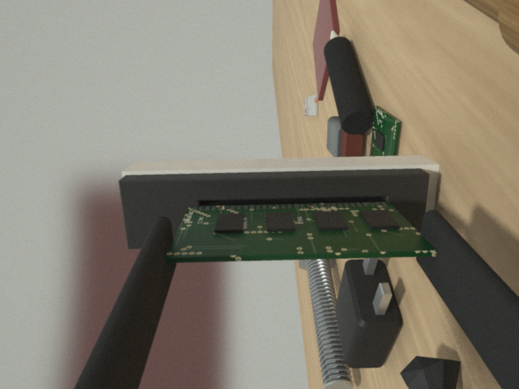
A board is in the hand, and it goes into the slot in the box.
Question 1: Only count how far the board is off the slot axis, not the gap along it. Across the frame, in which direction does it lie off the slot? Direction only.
left

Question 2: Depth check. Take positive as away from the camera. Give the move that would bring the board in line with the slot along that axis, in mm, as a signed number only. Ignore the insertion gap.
+2

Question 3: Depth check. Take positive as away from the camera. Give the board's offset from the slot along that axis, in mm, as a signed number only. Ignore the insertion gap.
-2

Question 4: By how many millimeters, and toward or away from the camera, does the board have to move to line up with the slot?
2 mm away from the camera.
